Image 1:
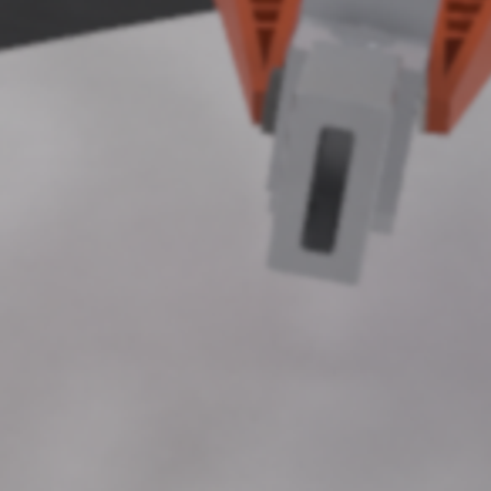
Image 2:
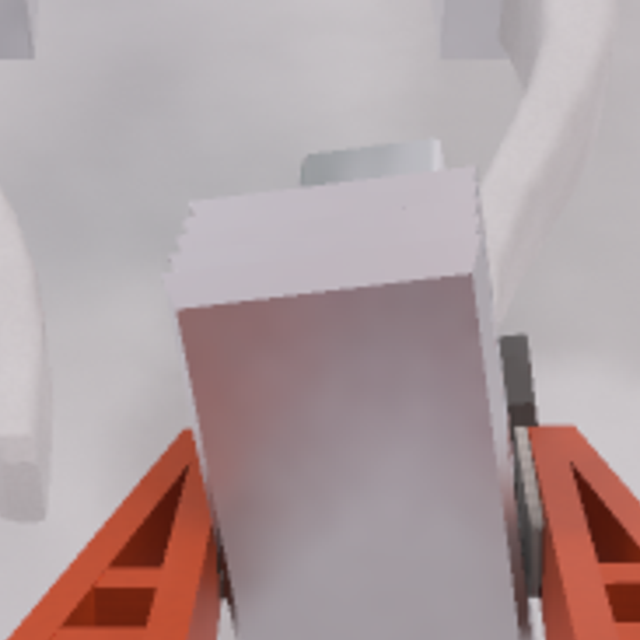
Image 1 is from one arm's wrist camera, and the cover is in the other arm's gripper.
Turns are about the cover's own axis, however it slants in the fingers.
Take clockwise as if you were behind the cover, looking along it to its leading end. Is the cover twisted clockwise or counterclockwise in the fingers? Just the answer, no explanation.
counterclockwise

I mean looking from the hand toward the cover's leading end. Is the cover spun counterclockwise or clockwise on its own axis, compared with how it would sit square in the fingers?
counterclockwise
